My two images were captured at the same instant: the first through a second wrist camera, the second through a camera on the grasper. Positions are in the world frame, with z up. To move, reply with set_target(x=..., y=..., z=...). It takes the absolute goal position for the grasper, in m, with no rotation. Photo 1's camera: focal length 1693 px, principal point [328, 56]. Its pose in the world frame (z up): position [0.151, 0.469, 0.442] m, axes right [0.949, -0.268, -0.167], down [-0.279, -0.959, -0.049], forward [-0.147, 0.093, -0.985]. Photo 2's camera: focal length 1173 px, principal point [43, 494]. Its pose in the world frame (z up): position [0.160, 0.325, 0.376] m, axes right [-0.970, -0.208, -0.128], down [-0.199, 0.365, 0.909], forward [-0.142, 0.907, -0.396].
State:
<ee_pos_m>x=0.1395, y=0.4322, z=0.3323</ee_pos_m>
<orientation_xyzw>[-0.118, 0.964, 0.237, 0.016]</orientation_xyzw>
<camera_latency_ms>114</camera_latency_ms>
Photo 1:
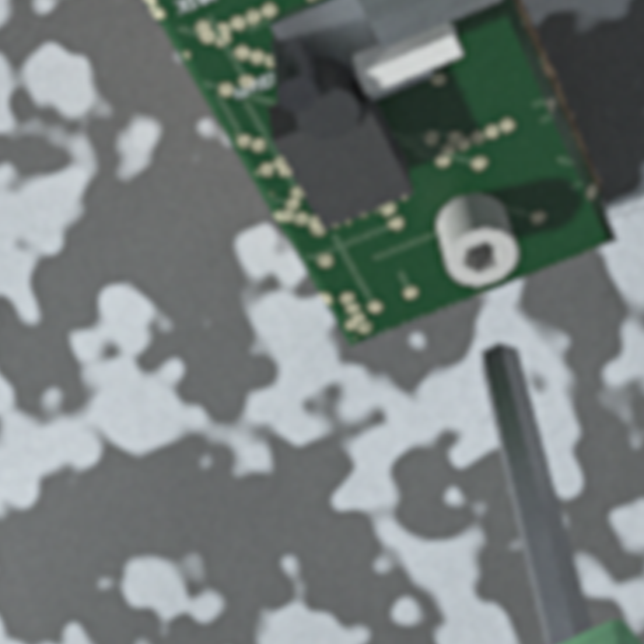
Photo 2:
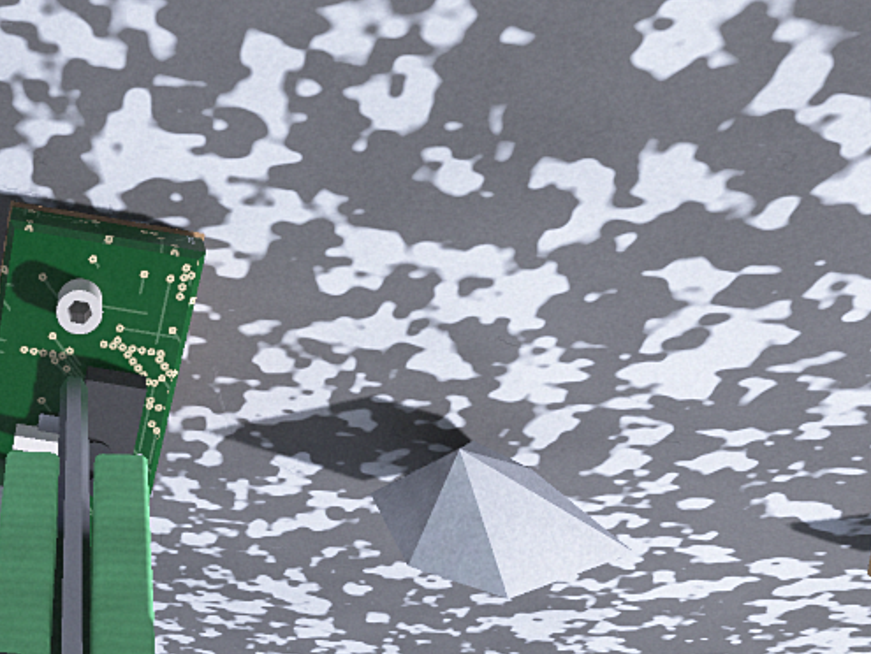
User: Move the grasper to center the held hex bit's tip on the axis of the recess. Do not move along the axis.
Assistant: set_target(x=0.1401, y=0.4290, z=0.3297)
